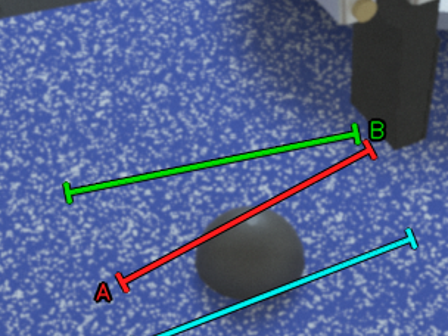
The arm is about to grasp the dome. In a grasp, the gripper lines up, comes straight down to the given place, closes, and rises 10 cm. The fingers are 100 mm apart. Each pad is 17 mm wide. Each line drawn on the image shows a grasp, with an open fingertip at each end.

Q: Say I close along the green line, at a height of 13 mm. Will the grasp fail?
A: Yes.
